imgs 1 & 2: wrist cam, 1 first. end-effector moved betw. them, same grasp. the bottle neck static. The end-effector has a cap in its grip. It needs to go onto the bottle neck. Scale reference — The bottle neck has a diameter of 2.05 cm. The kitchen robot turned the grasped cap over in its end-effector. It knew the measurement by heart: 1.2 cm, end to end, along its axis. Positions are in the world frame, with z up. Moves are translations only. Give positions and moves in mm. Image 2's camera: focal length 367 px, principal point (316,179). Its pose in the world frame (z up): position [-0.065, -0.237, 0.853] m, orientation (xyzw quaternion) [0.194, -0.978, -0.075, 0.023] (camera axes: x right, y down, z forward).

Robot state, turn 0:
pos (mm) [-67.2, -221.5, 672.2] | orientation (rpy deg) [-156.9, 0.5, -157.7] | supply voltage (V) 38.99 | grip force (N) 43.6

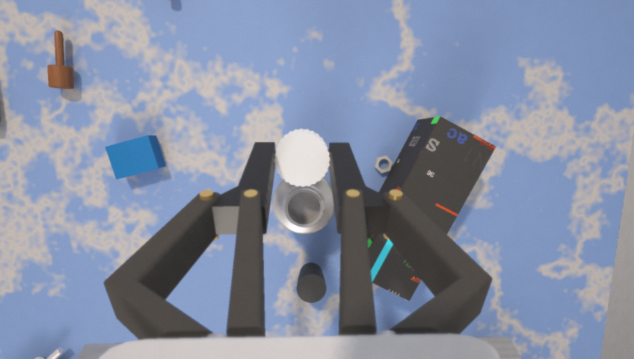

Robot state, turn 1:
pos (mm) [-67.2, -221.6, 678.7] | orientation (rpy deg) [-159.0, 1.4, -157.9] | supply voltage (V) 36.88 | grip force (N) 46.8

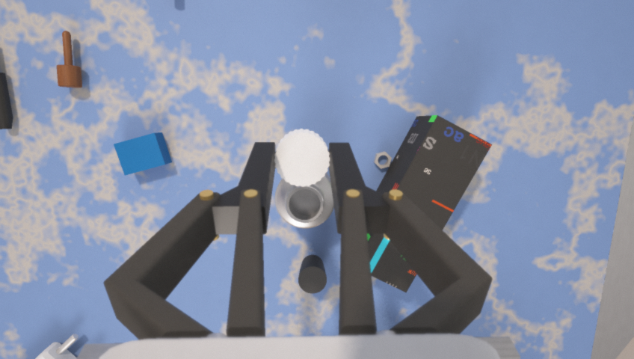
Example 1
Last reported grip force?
46.8 N
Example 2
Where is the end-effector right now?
[-67.2, -221.6, 678.7]
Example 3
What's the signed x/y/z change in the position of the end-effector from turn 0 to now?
[0.0, -0.1, 6.5]
